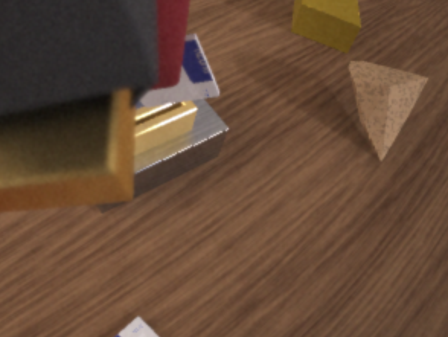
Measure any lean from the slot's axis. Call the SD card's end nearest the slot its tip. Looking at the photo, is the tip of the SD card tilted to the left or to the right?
To the right.
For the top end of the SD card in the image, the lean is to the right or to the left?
left
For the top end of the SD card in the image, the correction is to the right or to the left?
right
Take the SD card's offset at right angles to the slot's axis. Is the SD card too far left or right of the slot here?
right
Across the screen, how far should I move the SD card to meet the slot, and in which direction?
8.0 mm to the left
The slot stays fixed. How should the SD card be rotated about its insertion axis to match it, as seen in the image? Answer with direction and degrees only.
counterclockwise 31.7 degrees
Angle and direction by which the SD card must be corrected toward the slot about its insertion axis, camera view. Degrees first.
31.7° counterclockwise
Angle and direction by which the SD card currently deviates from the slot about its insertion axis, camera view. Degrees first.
31.7° clockwise
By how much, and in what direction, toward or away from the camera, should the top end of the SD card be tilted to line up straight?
19.1° away from the camera
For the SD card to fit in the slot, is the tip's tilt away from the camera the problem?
Yes
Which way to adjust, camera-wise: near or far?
Far.
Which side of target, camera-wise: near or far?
Near.
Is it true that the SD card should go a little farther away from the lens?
Yes
